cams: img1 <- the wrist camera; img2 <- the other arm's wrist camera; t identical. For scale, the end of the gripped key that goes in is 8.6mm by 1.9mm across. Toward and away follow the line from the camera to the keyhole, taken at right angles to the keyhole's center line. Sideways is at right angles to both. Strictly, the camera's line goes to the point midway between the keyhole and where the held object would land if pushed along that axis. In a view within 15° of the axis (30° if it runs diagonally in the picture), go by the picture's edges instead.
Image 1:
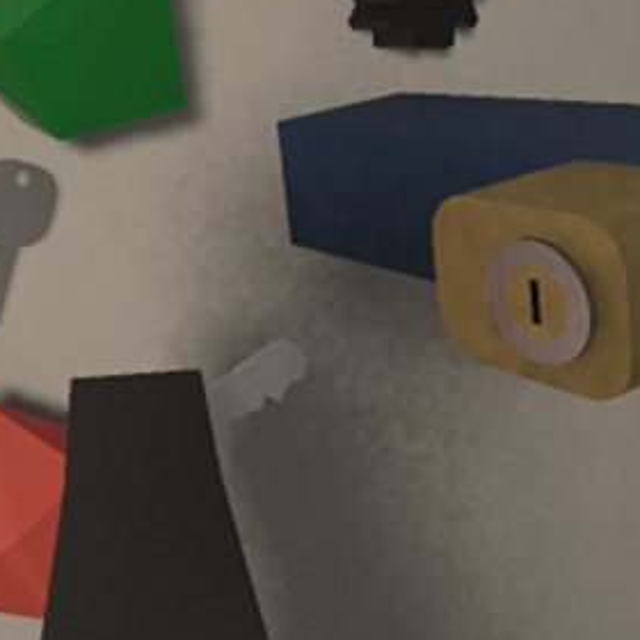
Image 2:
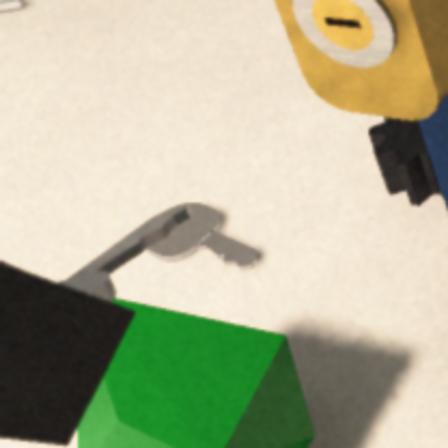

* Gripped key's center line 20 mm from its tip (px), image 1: (226, 409)
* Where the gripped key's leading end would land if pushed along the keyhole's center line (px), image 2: (338, 42)
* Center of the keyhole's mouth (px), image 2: (342, 22)
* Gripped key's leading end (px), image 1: (300, 354)
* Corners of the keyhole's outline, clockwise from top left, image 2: (323, 16), (359, 20), (361, 28), (326, 25)
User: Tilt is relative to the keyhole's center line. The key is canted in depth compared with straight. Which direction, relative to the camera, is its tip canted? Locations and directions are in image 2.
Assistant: Away from the camera
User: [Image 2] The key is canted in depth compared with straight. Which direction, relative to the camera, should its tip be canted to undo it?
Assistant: Toward the camera
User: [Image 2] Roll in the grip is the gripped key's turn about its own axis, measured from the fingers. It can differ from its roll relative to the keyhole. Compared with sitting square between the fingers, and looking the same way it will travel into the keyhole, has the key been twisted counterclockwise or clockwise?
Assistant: counterclockwise
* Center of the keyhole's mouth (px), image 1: (535, 302)
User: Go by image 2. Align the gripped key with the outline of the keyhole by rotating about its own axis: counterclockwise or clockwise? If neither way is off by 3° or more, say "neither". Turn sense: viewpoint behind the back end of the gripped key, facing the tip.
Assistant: Clockwise
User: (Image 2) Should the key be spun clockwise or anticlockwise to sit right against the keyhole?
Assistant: clockwise
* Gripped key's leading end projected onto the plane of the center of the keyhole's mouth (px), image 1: (510, 281)
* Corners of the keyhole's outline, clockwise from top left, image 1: (528, 278), (538, 280), (541, 326), (532, 323)
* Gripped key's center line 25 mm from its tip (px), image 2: (78, 287)
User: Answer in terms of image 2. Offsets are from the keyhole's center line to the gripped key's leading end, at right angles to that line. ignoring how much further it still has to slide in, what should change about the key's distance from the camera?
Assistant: make it closer
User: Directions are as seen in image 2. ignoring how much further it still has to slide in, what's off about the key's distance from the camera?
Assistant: it's too far
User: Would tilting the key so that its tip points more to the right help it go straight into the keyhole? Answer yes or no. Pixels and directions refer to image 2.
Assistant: no
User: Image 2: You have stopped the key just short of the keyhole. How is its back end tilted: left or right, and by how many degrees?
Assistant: Left, 9°
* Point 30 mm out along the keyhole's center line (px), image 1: (411, 347)
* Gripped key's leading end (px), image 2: (184, 208)
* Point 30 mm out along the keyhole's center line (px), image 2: (254, 115)
